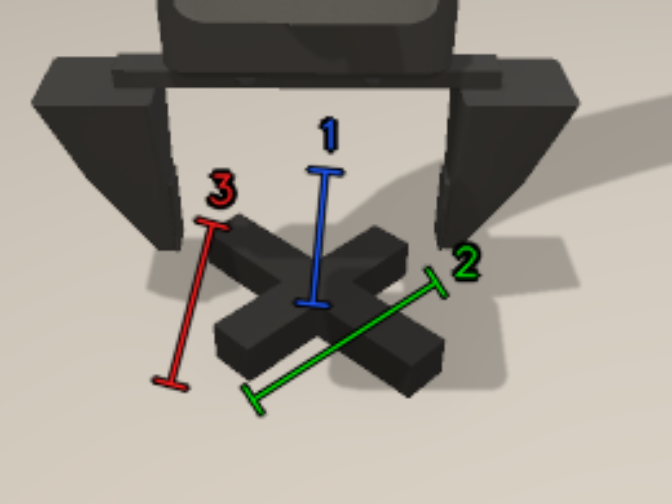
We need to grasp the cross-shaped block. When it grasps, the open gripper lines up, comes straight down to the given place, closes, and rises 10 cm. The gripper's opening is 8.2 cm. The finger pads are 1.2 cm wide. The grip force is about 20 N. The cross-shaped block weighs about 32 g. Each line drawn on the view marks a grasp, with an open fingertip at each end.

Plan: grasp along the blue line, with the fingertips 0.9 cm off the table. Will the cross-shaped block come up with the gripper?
No
